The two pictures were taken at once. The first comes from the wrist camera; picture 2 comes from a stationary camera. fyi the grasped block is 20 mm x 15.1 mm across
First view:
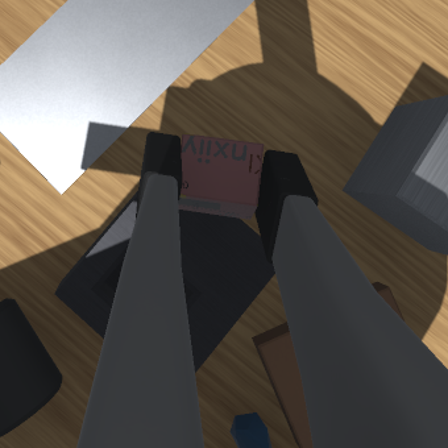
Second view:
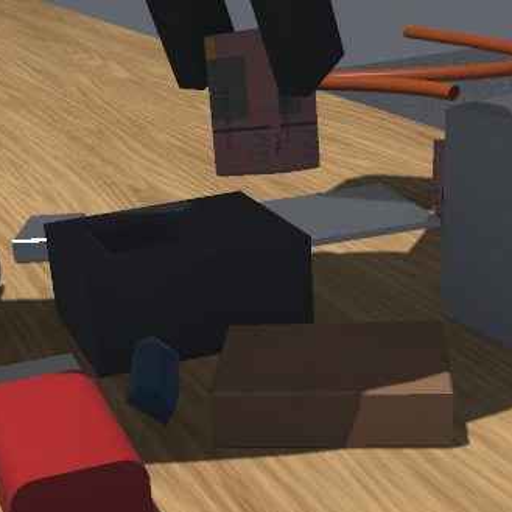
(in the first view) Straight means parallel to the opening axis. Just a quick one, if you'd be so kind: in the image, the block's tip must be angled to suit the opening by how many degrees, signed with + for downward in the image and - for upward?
-10°

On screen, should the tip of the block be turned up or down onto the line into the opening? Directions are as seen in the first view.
up

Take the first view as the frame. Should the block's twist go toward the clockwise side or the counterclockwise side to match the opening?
clockwise

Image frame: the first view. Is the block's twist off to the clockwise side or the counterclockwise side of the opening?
counterclockwise

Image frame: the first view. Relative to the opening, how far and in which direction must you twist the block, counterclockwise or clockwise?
Twist it 32° clockwise.

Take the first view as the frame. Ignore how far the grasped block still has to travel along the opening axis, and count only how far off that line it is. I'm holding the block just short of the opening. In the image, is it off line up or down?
up

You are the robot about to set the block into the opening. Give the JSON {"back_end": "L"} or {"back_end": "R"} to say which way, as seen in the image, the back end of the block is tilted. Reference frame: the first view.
{"back_end": "L"}

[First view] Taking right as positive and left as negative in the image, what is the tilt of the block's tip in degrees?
7°

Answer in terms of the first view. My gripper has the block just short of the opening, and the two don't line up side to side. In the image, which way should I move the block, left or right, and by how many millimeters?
Left, 19.9 mm

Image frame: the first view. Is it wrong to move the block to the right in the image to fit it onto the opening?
Yes
